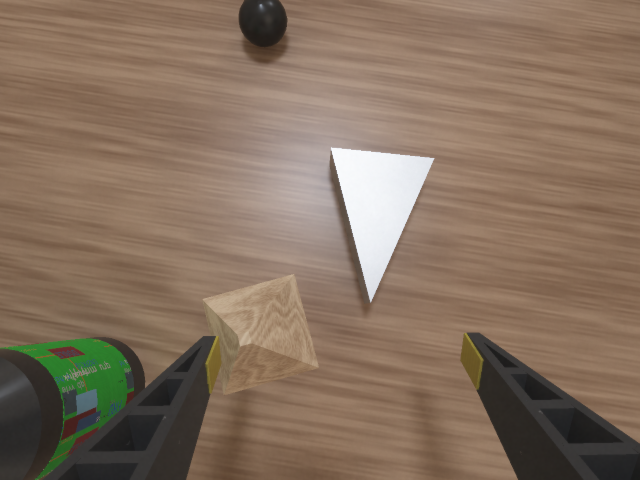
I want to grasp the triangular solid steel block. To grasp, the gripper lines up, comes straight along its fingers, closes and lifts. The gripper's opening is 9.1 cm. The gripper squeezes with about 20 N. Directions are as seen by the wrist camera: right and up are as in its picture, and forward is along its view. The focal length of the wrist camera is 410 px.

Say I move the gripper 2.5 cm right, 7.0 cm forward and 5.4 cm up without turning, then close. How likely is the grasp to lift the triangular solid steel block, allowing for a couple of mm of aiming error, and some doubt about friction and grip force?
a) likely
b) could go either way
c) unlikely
c

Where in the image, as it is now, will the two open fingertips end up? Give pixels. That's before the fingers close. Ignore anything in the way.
(296, 217) and (462, 215)

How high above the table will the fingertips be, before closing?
3.0 cm

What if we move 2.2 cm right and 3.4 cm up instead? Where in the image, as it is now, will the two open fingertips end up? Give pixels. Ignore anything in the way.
(278, 259) and (519, 256)

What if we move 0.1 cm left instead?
(218, 349) and (460, 346)
